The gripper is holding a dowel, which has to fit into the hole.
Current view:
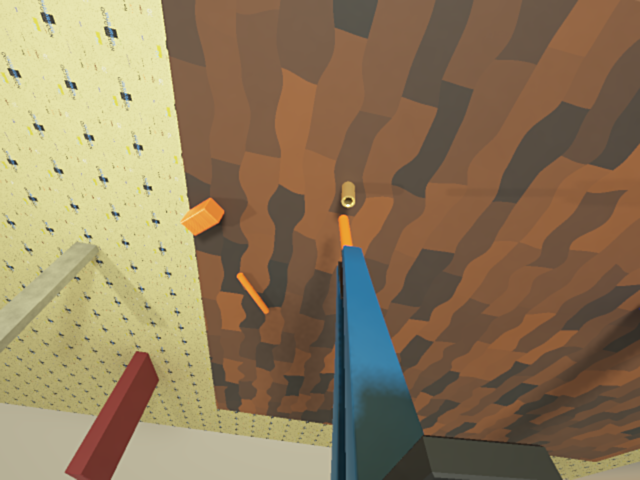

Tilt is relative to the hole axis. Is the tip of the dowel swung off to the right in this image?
No.
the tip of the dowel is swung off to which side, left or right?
left
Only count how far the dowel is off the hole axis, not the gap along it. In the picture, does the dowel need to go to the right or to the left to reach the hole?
It needs to go to the right.
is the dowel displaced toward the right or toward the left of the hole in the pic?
toward the left
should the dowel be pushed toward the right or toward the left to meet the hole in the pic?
toward the right
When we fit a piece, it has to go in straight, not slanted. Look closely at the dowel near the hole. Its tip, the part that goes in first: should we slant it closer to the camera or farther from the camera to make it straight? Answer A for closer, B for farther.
A
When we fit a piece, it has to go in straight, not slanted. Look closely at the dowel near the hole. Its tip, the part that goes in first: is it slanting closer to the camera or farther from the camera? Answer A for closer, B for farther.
B
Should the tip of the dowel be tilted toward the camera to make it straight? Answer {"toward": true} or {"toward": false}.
{"toward": true}
